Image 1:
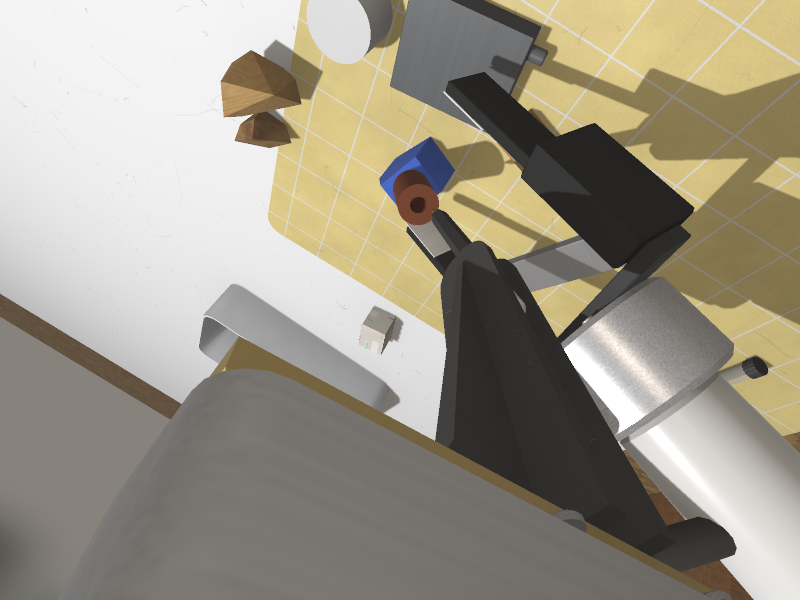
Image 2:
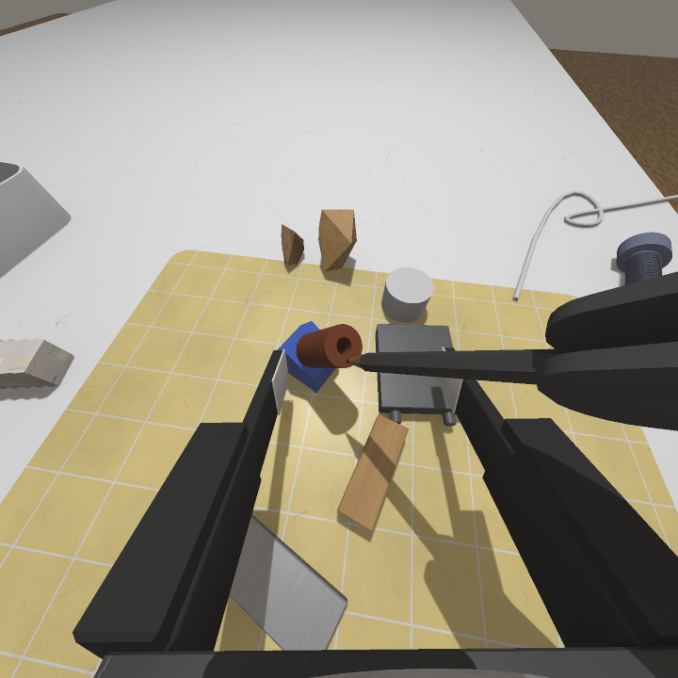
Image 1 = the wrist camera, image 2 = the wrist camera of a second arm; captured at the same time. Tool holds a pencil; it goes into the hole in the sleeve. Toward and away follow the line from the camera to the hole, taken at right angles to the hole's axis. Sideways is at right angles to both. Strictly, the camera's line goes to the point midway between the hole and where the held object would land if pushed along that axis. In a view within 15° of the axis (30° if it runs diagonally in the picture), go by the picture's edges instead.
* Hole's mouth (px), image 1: x=418, y=205
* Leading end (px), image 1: x=433, y=209
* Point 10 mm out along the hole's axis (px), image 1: x=420, y=210
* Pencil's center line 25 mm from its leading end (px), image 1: x=443, y=222
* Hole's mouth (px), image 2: x=344, y=345
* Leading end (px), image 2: x=346, y=361
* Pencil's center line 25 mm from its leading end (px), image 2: x=382, y=362
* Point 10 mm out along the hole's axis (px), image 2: x=355, y=344
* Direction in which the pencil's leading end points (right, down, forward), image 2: [-0.54, 0.07, 0.84]
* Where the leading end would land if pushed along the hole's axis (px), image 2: x=343, y=361
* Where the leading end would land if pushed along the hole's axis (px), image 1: x=432, y=208
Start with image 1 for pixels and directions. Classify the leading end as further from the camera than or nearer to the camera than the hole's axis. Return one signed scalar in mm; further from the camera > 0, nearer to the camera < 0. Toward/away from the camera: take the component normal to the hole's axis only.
+4.7
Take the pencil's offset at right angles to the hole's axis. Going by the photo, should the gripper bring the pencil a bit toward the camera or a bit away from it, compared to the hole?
A bit toward the camera, 4.7 mm.
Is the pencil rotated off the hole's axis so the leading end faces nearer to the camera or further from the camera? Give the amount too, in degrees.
0°
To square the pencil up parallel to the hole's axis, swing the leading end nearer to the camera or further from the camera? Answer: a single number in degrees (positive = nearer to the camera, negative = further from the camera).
0
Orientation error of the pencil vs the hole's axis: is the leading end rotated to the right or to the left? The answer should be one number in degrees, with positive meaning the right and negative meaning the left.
-3
